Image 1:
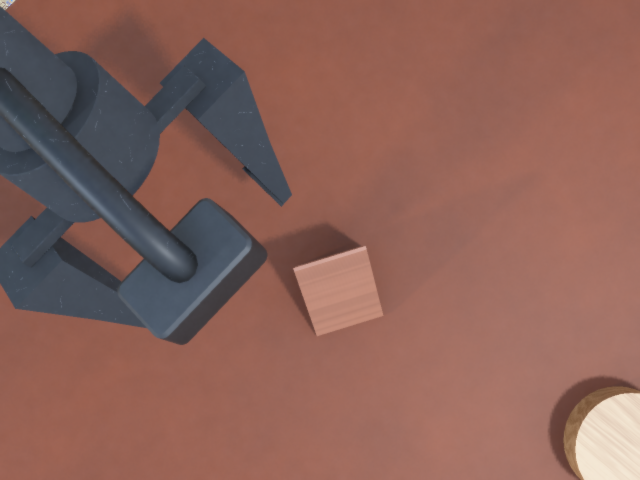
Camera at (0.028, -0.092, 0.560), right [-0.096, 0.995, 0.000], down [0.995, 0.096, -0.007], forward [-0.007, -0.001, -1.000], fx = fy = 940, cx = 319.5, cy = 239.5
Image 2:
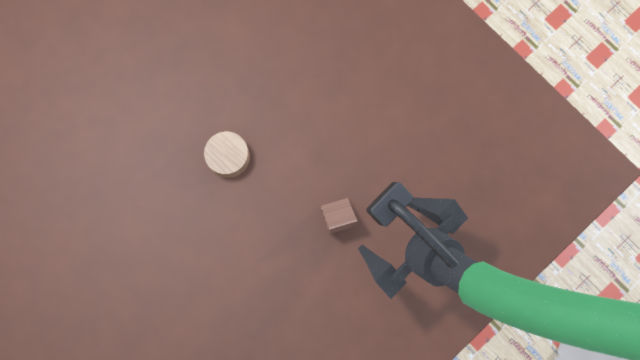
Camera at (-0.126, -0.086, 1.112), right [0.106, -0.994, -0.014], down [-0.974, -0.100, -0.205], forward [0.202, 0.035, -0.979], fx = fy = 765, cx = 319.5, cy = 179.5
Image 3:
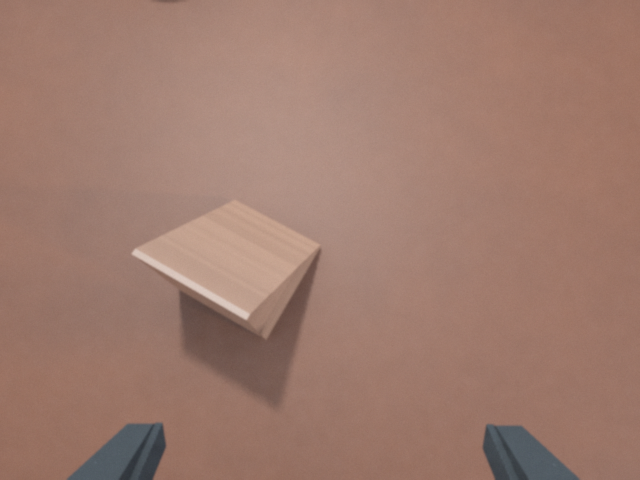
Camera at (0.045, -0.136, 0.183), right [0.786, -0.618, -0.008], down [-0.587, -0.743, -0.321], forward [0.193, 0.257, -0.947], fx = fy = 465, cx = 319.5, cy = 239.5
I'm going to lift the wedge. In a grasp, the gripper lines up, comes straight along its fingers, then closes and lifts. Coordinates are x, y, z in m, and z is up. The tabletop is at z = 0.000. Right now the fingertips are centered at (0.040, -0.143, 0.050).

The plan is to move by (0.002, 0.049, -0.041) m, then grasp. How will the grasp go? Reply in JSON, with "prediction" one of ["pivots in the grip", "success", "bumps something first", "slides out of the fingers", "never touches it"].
{"prediction": "slides out of the fingers"}

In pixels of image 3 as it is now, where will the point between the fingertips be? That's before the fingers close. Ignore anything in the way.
(246, 311)
